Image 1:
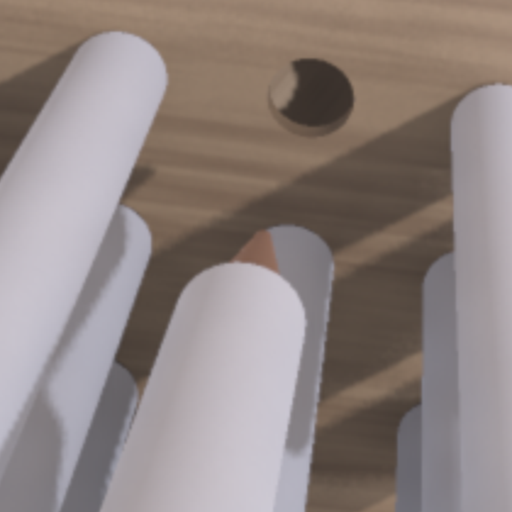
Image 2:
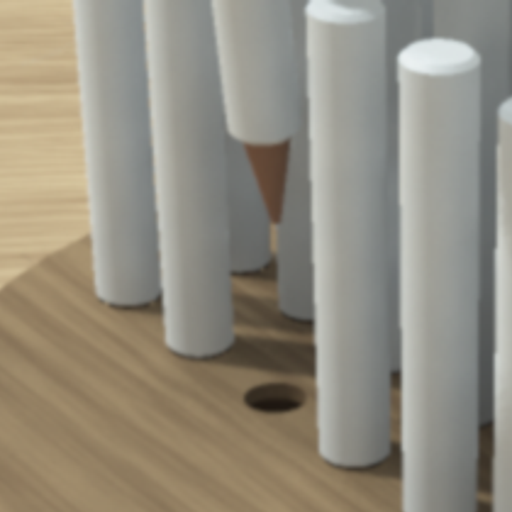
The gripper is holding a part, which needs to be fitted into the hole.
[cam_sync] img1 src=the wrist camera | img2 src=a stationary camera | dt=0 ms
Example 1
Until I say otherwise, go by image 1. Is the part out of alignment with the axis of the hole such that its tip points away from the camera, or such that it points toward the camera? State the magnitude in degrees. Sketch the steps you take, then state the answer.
Tip at [263, 237]
30 mm back along its center line: [219, 398]
If it were straight, that would be at [222, 428]
The difference has a component of 27.9 px toward the camera
At about 10.11 px/mm, that's 27.9 / 10.11 = 2.8 mm
Its tail end leans asin(2.8 / 30) = 5° that way, so its tip points away from the camera
=> Away, 5 degrees
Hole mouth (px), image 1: [310, 98]
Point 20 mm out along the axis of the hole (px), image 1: [296, 175]
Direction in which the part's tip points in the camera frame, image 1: [0.00, -0.26, 0.97]
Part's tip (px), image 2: [276, 221]
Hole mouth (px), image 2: [275, 397]
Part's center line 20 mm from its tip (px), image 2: [263, 110]
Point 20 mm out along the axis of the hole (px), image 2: [271, 292]
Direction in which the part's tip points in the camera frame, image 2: [0.02, 0.78, 0.63]
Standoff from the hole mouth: 33.6 mm
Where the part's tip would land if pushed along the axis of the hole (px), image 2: [283, 402]
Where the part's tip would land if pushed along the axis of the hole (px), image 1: [293, 97]
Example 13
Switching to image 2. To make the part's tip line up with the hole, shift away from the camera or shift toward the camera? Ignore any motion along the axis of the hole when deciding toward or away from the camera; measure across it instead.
Away
